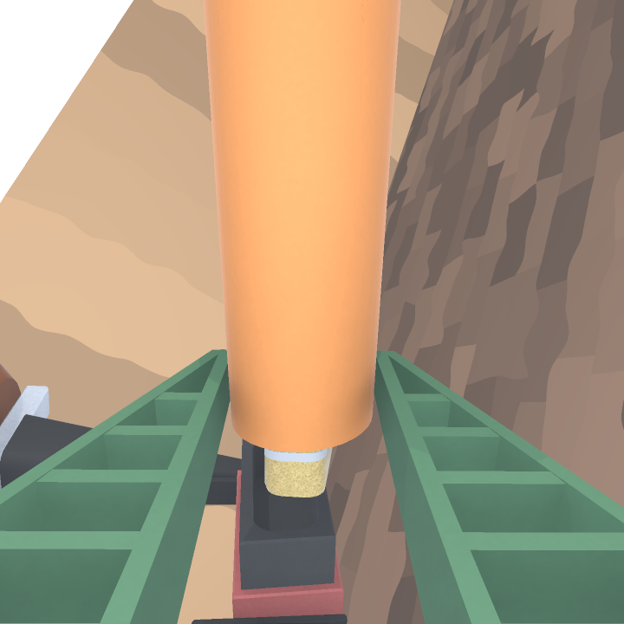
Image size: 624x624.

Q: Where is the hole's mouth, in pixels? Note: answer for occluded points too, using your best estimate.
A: [282, 478]
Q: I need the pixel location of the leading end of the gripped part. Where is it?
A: [303, 462]
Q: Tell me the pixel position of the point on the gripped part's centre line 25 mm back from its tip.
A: [303, 324]
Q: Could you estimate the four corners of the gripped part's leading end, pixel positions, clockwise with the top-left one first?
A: [287, 434], [334, 437], [323, 498], [263, 495]
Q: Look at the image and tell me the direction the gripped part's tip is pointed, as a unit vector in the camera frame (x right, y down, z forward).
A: [0.00, 0.98, 0.18]
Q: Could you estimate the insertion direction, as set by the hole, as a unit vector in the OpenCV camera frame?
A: [-0.01, 0.93, 0.38]
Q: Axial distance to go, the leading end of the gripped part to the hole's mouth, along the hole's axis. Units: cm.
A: 0.90 cm
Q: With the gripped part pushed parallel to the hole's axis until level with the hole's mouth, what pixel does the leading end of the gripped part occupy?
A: [302, 503]
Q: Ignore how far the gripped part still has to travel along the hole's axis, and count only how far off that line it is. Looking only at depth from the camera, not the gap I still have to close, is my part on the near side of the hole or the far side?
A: It's on the near side.
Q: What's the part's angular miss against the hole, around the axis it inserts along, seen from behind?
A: 12 degrees clockwise
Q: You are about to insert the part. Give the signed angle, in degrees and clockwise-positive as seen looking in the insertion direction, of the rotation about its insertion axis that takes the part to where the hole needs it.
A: -12°
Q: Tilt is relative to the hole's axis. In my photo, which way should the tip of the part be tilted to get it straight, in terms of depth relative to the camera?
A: Away from the camera
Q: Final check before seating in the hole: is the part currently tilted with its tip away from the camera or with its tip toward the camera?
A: It is tilted with its tip 12° toward the camera.
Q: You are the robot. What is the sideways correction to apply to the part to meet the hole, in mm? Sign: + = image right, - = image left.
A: -3.8 mm
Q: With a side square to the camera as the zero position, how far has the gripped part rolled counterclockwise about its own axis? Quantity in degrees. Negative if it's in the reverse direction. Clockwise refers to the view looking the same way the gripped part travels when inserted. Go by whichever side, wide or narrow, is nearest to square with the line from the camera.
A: -7
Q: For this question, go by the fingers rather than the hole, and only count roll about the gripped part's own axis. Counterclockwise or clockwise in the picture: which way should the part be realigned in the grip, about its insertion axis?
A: counterclockwise
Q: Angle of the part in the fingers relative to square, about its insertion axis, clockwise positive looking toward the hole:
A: +7°
